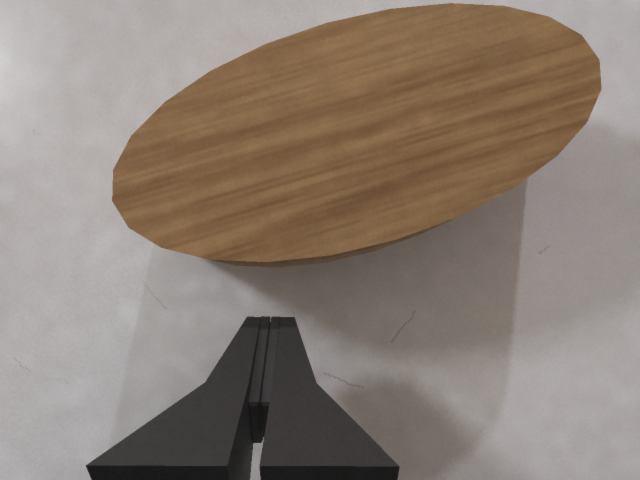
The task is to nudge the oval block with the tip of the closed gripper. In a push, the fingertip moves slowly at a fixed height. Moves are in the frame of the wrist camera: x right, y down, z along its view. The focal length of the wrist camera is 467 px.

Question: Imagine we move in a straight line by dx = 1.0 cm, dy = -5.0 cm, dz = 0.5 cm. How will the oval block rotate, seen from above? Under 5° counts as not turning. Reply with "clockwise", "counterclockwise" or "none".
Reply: clockwise
